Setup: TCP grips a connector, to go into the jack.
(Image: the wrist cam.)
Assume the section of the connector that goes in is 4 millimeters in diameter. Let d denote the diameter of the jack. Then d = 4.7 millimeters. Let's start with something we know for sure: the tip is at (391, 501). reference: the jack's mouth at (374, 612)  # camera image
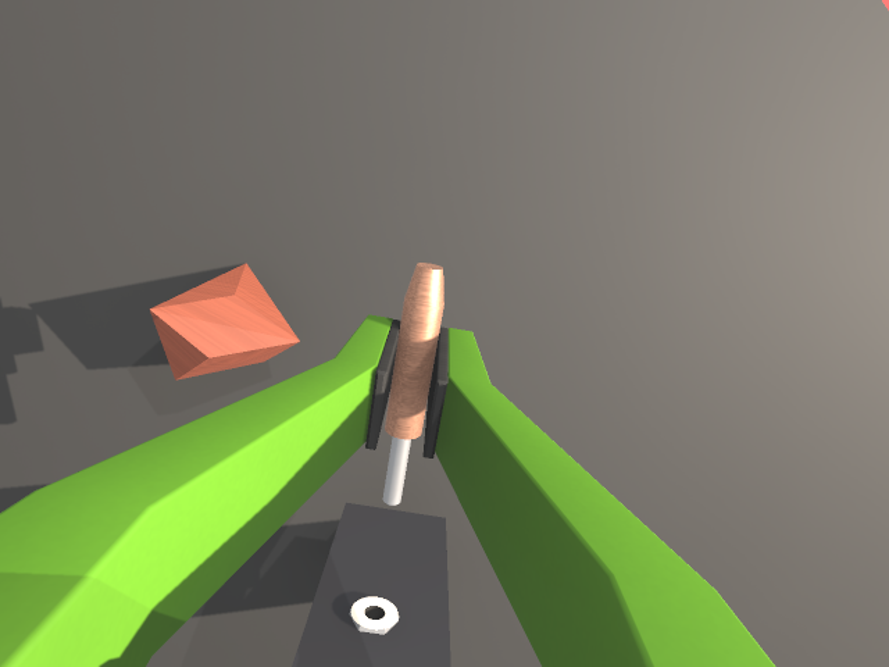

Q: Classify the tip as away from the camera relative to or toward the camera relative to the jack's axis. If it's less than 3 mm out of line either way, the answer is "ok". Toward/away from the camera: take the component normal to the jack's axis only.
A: ok
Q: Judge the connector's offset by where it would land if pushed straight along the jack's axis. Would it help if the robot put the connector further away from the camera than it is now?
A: No
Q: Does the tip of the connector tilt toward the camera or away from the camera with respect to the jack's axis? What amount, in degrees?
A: Away, 8°
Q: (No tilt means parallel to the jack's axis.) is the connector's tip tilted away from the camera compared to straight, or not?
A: yes
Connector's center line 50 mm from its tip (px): (427, 283)
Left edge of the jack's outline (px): (364, 611)
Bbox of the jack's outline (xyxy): [364, 605, 385, 620]
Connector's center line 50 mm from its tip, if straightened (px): (429, 278)
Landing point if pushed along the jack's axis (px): (373, 605)
